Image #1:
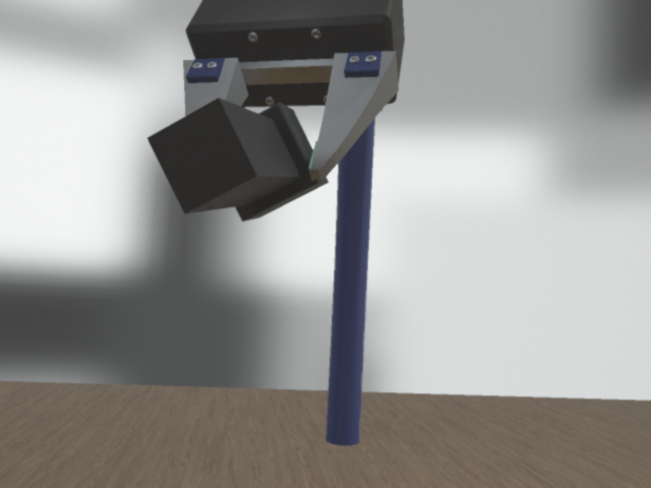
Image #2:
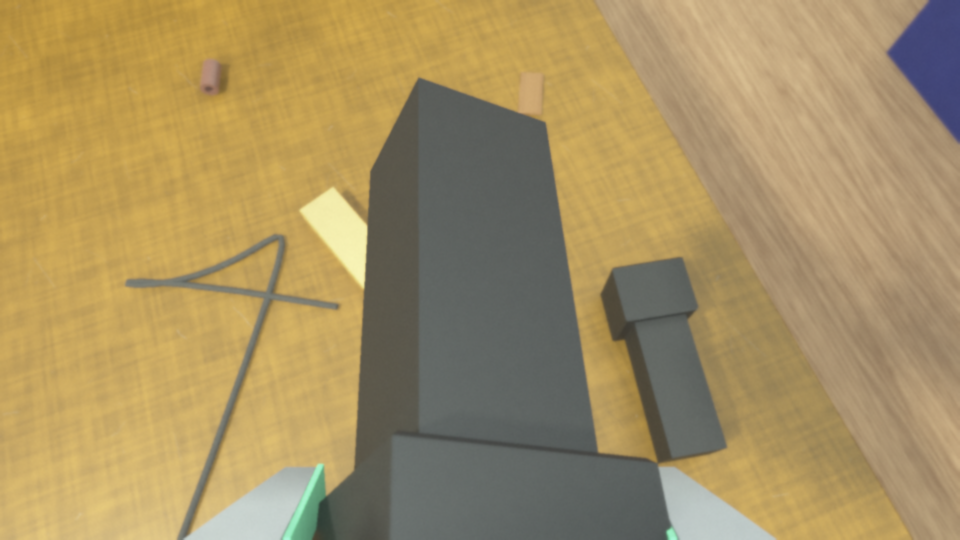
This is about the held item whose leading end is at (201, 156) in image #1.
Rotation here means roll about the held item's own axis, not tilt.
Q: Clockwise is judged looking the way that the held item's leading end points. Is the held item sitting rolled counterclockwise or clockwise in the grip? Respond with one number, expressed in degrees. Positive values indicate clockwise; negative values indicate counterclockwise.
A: 27

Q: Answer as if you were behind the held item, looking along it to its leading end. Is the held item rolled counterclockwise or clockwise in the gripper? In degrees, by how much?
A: 27° clockwise

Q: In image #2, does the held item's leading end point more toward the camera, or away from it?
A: Away

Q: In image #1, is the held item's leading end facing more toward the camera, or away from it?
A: Toward
